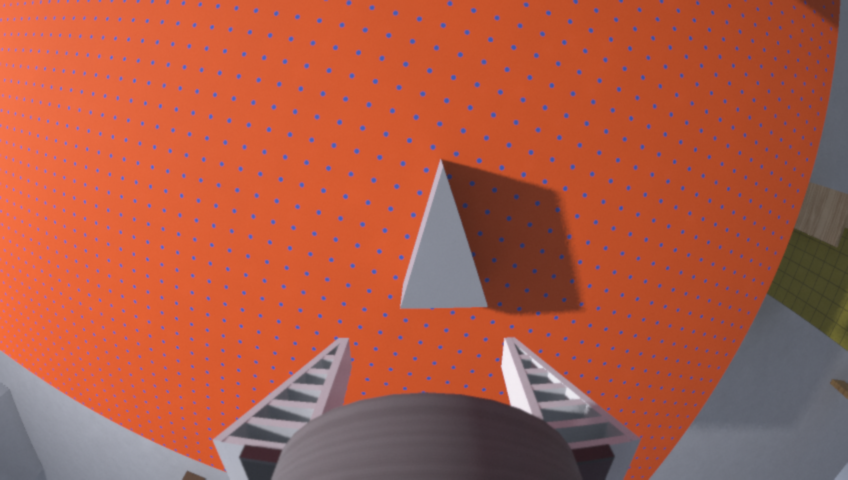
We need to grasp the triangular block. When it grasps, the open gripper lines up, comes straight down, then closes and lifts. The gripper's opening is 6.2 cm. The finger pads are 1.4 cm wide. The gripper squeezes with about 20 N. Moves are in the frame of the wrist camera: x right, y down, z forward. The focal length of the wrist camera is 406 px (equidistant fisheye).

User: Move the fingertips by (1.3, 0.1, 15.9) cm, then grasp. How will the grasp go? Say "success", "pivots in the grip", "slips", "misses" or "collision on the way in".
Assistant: collision on the way in

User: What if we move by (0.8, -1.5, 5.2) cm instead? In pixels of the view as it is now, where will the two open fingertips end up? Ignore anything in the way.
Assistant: (381, 298) and (499, 297)

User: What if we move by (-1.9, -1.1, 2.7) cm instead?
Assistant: (319, 313) and (451, 315)

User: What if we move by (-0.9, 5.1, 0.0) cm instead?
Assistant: (336, 458) and (477, 460)
